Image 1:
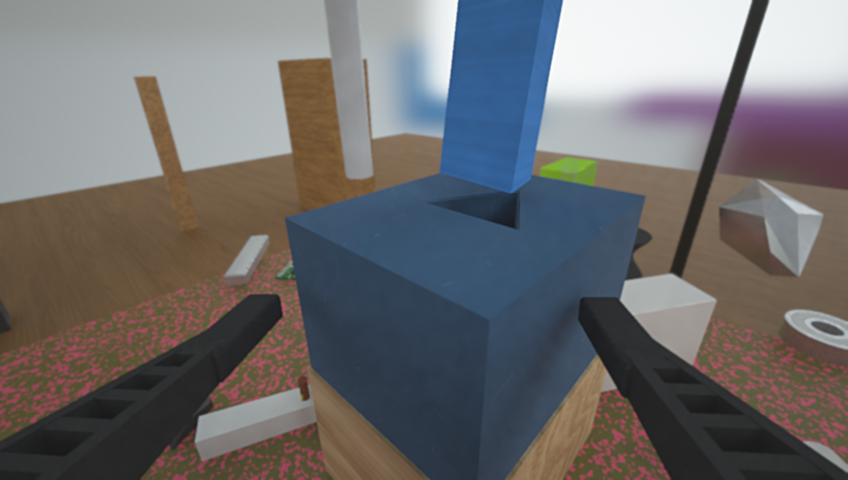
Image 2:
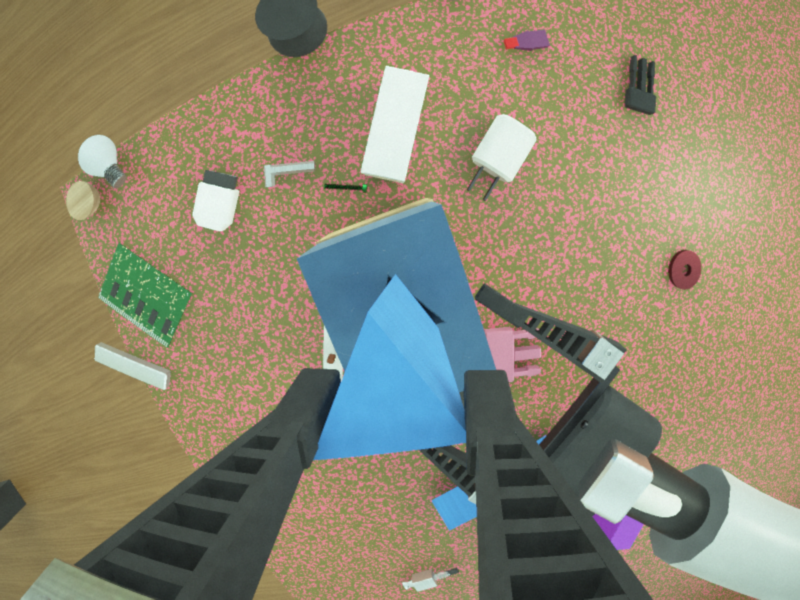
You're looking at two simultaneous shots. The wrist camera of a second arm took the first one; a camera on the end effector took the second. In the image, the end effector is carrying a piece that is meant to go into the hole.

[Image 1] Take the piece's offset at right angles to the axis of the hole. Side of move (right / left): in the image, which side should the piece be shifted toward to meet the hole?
Left
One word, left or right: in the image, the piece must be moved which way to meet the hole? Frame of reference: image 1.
left
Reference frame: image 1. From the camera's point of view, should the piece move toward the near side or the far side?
Toward the near side.
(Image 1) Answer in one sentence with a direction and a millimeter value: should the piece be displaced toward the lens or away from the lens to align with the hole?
It should be displaced 2.3 mm toward the lens.
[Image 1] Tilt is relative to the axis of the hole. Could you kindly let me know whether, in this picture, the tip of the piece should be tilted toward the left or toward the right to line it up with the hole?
The tip should be tilted toward the right.
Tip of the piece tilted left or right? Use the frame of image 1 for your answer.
Left
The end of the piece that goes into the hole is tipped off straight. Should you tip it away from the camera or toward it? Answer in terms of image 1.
away
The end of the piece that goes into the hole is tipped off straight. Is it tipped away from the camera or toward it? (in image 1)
toward
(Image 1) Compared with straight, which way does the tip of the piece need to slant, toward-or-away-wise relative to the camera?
Away from the camera
